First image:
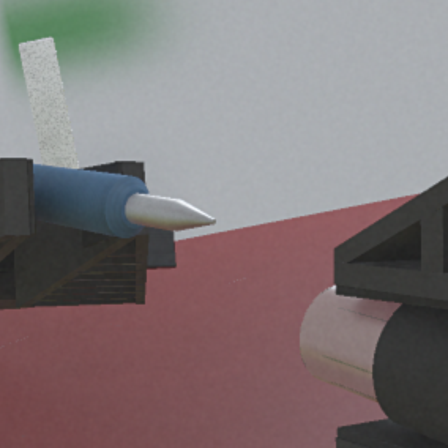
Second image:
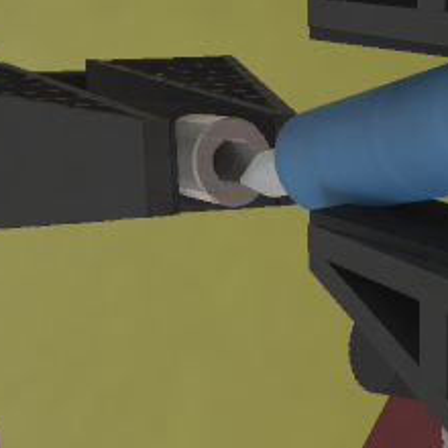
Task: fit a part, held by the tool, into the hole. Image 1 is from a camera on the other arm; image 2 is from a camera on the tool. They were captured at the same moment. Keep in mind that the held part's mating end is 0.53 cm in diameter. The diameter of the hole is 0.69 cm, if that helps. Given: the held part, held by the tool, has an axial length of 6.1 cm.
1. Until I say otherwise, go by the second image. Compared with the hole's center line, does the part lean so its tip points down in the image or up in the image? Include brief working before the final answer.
Tip at (242, 180)
30 mm back along its center line: (371, 149)
If it were straight, that would be at (381, 208)
The difference has a component of 56.5 px up in the image
At about 10.36 px/mm, that's 56.5 / 10.36 = 5.5 mm
Its back end leans asin(5.5 / 30) = 11° that way, so its tip points down in the image
Answer: down

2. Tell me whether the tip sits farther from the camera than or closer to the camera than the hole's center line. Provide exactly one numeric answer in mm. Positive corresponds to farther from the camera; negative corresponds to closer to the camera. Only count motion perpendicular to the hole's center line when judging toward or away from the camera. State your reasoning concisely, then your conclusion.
The second image: tip at (242, 180), hole at (234, 161)
The first image: tip at (214, 221), hole at (334, 333)
Let g be the gap along the axis, d the offset away from the second image's camera, and s the offset downward in the second image
s ≈ 2.3 mm
In the second image it looks 1.3 mm out along the axis: 0.44 g + 0.9 d - 0.01 s = 1.3
In the first image it looks 21.7 mm out along the axis: 0.74 g - 0.33 d - 0.59 s = 21.7
Solving: g = 26.1 mm, d = -11.3 mm
Answer: -11.3

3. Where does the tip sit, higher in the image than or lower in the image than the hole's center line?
lower

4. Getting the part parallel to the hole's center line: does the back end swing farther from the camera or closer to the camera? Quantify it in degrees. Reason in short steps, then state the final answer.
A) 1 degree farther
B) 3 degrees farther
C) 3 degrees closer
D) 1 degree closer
Tip at (242, 180)
30 mm back along its center line: (371, 149)
If it were straight, that would be at (381, 208)
The difference has a component of 13.4 px closer to the camera
At about 9.1 px/mm, that's 13.4 / 9.1 = 1.5 mm
Its back end leans asin(1.5 / 30) = 3° that way, so its tip points farther from the camera
Answer: B
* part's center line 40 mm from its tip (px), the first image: (57, 195)
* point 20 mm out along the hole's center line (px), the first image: (236, 301)
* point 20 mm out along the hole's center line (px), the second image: (301, 173)
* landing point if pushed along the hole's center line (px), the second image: (161, 164)
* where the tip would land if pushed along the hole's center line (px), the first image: (338, 246)

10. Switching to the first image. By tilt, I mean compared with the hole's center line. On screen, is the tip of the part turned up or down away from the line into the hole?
up

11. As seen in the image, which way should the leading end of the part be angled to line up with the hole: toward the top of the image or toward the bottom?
bottom
